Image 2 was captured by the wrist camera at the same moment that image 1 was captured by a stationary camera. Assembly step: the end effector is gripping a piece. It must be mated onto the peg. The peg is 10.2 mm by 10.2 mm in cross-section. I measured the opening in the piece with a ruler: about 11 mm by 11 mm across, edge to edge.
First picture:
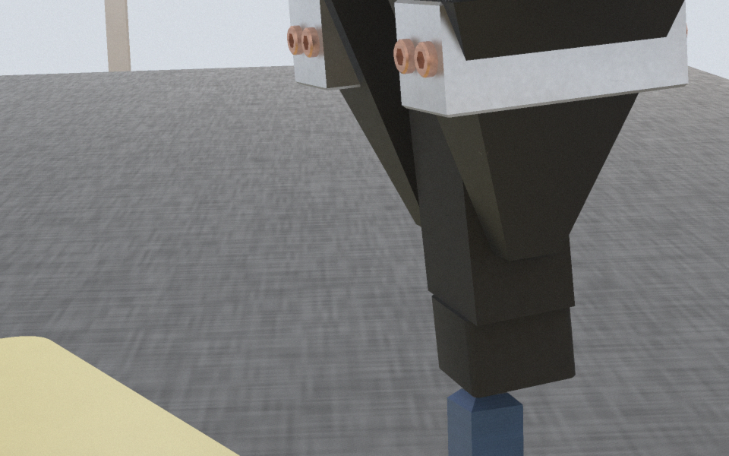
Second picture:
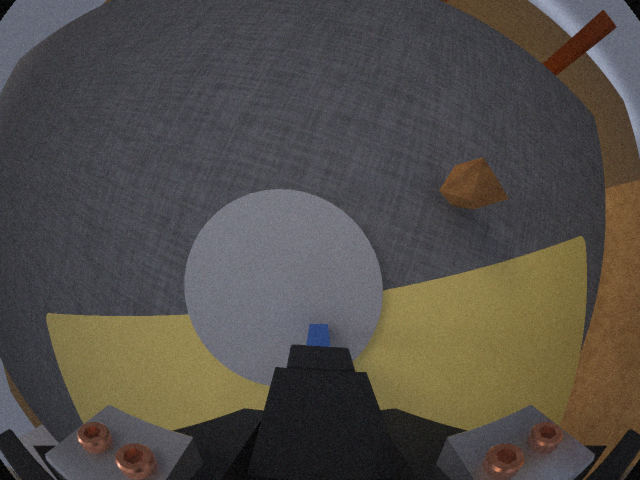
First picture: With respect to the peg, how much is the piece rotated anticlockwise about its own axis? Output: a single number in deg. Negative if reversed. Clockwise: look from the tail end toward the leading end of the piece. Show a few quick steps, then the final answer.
Across its leading end, its midline runs from (455, 383) to (556, 361)
Matched to the peg, that would run from (457, 384) to (554, 360)
So it's rolled about 5° clockwise
So: -5

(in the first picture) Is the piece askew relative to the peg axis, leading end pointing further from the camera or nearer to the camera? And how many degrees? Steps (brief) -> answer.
If it were straight, the piece would be seen about 74° from end-on
It's seen about 70° from end-on
Its tail end leans 74 - 70 = 4° nearer to the camera, so its leading end points further from the camera
So: Further, 4°

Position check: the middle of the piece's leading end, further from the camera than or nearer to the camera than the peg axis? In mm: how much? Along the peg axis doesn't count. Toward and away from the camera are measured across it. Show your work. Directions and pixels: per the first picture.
The first picture: leading end at (506, 372), peg at (484, 390)
The second picture: leading end at (317, 369), peg at (317, 376)
Let g be the gap along the axis, d the offset away from the first picture's camera, and s the offset to the right in the first picture
s ≈ 3.9 mm
In the first picture it looks 3.2 mm out along the axis: 0.96 g + 0.28 d = 3.2
In the second picture it looks -0.1 mm across the axis (right is positive): -0.91 d + 0.42 s = -0.1
Solving: g = 2.8 mm, d = 1.9 mm
So: Further, 1.9 mm

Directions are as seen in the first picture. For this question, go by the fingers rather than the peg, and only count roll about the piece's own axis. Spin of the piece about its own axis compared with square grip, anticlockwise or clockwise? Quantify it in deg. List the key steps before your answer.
Across its leading end, its midline runs from (455, 383) to (556, 361)
Square in the fingers, that would run from (457, 384) to (554, 360)
So it's rolled about 5° clockwise
So: Clockwise, 5°

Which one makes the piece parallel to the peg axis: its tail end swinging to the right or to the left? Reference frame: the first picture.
Right

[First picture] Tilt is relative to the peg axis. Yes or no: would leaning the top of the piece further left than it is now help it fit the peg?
no

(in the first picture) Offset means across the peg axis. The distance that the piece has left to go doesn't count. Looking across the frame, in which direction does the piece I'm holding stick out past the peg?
To the right.

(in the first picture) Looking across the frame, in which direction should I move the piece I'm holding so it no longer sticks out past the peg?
To the left.

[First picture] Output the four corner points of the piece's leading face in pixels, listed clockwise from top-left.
(437, 367), (535, 347), (578, 377), (474, 399)

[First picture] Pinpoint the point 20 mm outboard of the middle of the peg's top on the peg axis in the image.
(482, 281)

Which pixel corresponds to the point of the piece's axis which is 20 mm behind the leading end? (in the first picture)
(495, 265)

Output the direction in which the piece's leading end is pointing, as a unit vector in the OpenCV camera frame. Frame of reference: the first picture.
[0.11, 0.97, 0.24]

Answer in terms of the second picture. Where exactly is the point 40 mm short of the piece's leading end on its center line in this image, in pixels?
(321, 465)

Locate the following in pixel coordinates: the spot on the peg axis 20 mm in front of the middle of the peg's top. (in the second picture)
(317, 408)

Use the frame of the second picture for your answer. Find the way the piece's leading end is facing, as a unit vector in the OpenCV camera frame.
[-0.02, -0.05, 1.00]

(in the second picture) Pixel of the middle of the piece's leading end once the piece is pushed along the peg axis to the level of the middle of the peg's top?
(317, 366)

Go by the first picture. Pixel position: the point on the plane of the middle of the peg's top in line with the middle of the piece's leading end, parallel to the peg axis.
(506, 387)
